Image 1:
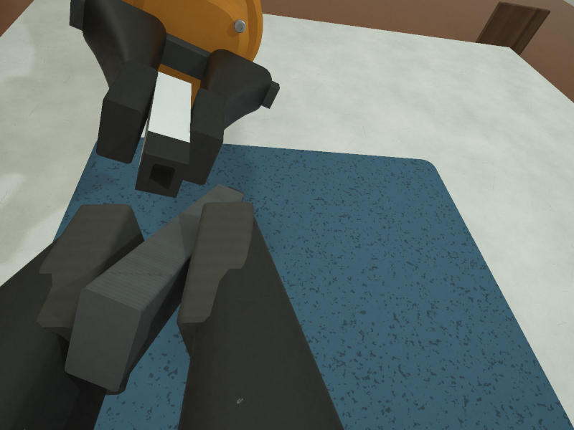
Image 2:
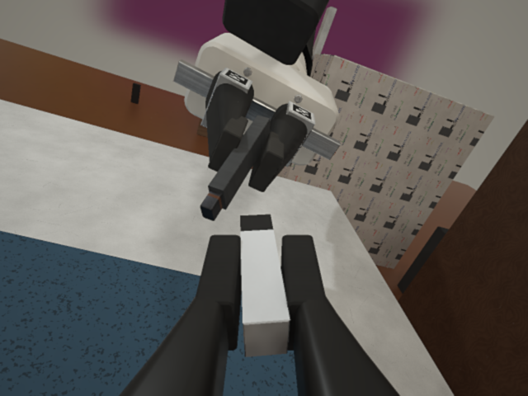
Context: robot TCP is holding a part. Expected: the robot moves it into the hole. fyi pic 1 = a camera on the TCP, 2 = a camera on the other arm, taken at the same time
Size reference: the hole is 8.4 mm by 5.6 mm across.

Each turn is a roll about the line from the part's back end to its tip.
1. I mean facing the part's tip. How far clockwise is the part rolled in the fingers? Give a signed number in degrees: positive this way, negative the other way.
-23

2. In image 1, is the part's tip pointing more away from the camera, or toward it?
away

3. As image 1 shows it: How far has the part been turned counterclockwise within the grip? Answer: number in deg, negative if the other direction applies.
-23

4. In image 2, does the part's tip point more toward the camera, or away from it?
toward
